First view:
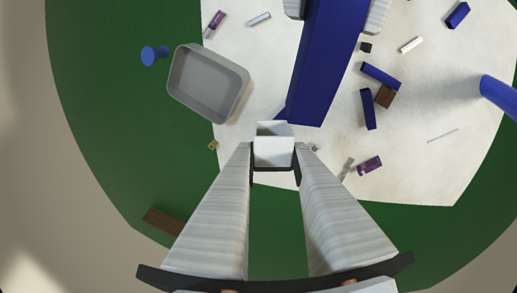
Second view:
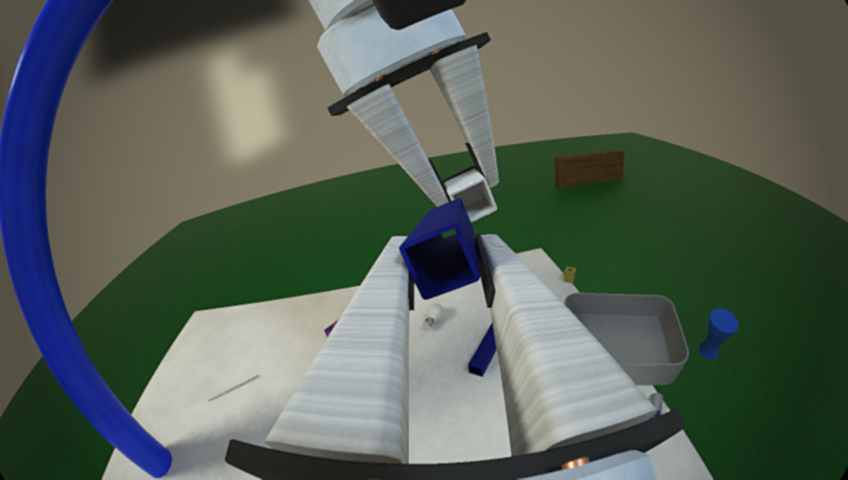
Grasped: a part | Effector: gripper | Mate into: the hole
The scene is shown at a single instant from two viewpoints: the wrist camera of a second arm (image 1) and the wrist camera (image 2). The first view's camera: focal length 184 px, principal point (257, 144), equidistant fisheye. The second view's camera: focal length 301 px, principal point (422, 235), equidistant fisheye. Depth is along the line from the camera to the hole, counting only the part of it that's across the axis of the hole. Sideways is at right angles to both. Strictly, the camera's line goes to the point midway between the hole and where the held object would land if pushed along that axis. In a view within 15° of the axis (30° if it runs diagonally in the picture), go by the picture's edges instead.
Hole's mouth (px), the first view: (273, 127)
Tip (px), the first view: (302, 113)
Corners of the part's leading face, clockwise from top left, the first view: (284, 101), (315, 105), (321, 127), (287, 123)
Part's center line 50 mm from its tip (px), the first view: (328, 32)
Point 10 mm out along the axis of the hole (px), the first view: (273, 112)
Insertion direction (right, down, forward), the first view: [0.00, 0.85, 0.52]
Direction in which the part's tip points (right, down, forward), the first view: [-0.10, 0.62, 0.78]
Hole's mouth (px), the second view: (474, 202)
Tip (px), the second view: (451, 219)
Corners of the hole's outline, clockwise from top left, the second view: (452, 195), (483, 180), (494, 208), (465, 222)
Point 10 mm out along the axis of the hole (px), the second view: (478, 208)
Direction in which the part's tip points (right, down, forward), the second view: [0.14, -0.22, 0.97]
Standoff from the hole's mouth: 10.0 mm
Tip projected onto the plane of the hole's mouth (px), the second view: (448, 213)
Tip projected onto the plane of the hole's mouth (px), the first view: (300, 128)
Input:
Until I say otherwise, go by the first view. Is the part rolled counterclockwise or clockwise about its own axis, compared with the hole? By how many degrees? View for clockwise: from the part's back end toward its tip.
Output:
Clockwise, 2 deg
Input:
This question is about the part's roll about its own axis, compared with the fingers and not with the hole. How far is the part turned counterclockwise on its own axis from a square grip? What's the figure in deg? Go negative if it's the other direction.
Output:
23
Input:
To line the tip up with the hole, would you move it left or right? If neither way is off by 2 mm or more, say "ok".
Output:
Left
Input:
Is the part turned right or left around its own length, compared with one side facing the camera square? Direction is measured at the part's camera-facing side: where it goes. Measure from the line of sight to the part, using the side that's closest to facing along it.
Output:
Right
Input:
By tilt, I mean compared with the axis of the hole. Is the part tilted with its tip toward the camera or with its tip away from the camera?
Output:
It's tilted 18° with its tip away from the camera.
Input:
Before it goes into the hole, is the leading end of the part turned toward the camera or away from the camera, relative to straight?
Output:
away
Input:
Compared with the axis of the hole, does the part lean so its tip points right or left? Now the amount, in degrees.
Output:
Left, 9 deg
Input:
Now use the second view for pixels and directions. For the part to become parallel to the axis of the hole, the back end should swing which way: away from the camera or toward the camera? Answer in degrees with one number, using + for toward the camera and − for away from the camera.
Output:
-20
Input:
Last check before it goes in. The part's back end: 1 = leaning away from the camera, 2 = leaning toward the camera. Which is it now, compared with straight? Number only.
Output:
2
